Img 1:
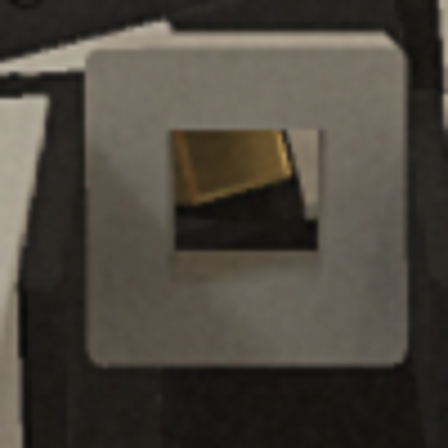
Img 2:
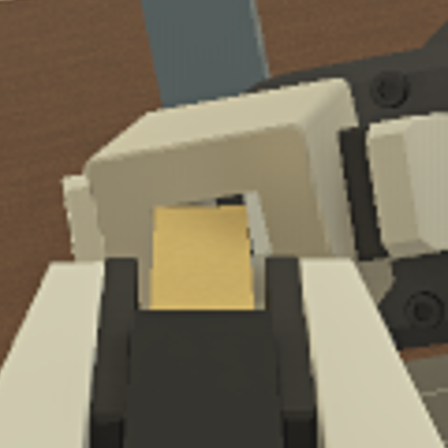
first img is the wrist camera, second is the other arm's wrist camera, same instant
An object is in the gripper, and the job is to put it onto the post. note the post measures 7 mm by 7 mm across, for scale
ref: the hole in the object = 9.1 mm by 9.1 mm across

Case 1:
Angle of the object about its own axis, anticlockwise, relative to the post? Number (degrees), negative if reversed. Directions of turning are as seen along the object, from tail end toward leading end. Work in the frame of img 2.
-14
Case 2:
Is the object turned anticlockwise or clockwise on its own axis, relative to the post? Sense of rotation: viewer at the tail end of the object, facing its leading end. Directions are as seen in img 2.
Clockwise
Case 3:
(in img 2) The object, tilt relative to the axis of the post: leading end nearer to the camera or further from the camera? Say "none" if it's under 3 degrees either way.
none
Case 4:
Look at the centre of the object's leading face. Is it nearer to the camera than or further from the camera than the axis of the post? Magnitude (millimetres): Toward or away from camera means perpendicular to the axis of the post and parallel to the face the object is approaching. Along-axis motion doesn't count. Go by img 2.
2.4 mm further
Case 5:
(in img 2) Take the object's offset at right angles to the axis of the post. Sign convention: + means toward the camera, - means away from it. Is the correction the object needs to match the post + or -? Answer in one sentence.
The correction is +.
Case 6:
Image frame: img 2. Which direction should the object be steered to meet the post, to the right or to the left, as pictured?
It should be steered to the left.
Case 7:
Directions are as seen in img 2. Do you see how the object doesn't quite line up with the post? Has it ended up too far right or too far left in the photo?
It's ended up too far right.
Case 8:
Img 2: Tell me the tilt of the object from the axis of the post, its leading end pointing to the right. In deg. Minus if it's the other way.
-17
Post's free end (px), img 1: (231, 139)
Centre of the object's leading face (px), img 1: (246, 180)
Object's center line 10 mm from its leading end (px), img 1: (246, 197)
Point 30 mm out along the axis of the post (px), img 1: (377, 141)
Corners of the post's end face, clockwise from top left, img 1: (176, 105), (262, 82), (285, 171), (199, 195)
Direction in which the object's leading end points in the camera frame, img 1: [0.02, -0.08, 1.00]
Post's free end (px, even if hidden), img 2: (201, 248)
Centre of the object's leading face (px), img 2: (216, 254)
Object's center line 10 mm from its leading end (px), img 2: (250, 218)
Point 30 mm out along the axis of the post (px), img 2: (200, 141)
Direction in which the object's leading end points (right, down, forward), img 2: [-0.28, 0.31, -0.91]
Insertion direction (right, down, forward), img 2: [0.00, 0.33, -0.94]
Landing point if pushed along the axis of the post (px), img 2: (217, 276)
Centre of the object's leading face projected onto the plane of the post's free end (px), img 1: (222, 178)
